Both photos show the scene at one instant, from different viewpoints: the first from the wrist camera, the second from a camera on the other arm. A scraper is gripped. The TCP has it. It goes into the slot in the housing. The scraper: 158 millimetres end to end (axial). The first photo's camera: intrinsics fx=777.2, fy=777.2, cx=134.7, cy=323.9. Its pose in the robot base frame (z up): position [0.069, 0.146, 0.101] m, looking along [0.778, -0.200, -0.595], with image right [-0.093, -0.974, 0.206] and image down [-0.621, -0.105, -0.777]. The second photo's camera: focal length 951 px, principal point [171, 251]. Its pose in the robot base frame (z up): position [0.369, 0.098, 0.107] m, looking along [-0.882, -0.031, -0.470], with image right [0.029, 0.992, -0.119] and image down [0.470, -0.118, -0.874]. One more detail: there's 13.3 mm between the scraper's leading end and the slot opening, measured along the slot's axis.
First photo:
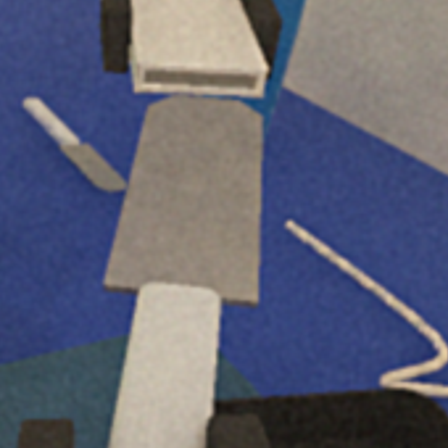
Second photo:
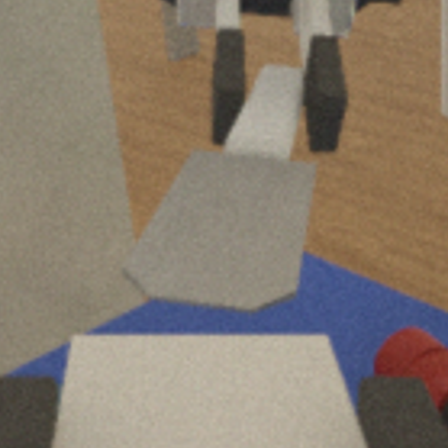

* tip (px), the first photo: [206, 98]
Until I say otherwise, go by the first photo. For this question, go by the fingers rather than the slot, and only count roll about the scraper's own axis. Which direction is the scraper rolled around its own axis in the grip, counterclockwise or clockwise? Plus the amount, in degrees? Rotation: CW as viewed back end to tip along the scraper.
0°
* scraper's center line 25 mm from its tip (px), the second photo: [223, 242]
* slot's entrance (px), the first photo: [201, 80]
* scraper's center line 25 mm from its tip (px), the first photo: [199, 151]
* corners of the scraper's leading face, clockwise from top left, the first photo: [175, 94], [238, 100], [238, 102], [175, 97]
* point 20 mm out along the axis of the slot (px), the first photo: [211, 119]
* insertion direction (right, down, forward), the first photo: [-0.07, -0.69, 0.72]
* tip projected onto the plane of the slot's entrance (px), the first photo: [199, 73]
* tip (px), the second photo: [200, 304]
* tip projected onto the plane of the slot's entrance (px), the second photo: [204, 347]
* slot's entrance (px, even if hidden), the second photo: [199, 360]
